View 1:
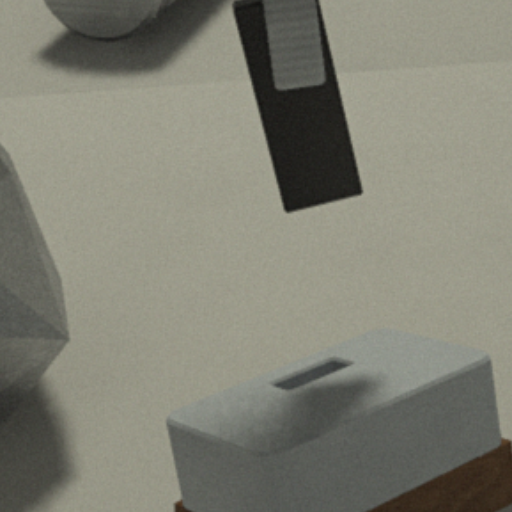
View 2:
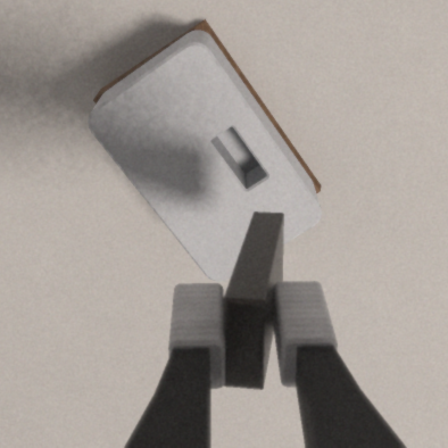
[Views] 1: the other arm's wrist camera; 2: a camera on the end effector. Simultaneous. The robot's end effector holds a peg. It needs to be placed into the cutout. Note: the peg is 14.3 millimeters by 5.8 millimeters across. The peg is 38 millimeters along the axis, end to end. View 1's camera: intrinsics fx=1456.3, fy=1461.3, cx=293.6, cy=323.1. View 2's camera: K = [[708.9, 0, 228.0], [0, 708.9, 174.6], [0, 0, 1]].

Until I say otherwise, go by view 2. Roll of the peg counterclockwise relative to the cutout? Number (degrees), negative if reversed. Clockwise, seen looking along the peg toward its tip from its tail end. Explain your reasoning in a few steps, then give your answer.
Across its tip, its midline runs from (255, 245) to (281, 247)
Matched to the cutout, that would run from (257, 252) to (279, 240)
So it's rolled about 34° clockwise
Answer: -34

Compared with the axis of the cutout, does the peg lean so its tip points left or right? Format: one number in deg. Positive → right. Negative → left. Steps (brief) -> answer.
Tip at (268, 246)
30 mm back along its center line: (249, 320)
If it were straight, that would be at (279, 334)
The difference has a component of 28.0 px left
At about 6.58 px/mm, that's 28.0 / 6.58 = 4.3 mm
Its tail end leans asin(4.3 / 30) = 8° that way, so its tip points right
Answer: 8

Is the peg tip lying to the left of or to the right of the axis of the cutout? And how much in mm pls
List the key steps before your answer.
Tip at (268, 246), cutout at (239, 159)
Gap along the axis ≈ 30.1 mm
Pushed straight in, it lands at (261, 188)
Its miss has a component of 19.7 px right
Scale that way ≈ 4.35 px/mm
Offset = 19.7 / 4.35 = 4.5 mm
Answer: Right, 4.5 mm

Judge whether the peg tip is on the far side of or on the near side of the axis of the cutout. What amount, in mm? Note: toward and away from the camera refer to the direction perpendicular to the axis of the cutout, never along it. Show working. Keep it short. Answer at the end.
View 2: tip at (268, 246), cutout at (239, 159)
View 1: tip at (323, 199), cutout at (311, 373)
Let g be the gap along the axis, d the offset away from view 2's camera, and s the offset to the right in view 2
s ≈ 4.5 mm
In view 2 it looks 17.0 mm out along the axis: 0.33 g + 0.94 d - 0.04 s = 17.0
In view 1 it looks 30.1 mm out along the axis: 0.94 g + 0.03 d + 0.33 s = 30.1
Solving: g = 30.2 mm, d = 7.7 mm
Answer: Far side, 7.7 mm
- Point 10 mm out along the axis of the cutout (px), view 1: (302, 321)
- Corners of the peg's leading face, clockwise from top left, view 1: (285, 203), (358, 185), (361, 195), (287, 213)
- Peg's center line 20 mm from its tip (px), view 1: (297, 94)
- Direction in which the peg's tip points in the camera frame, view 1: [0.23, 0.87, 0.44]
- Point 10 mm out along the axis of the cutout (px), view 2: (240, 174)
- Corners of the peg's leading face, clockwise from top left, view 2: (255, 212), (282, 213), (281, 279), (255, 278)
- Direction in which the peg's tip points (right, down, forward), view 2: [0.15, -0.28, 0.95]
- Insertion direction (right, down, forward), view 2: [0.00, -0.35, 0.94]
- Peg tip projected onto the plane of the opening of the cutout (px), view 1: (348, 357)
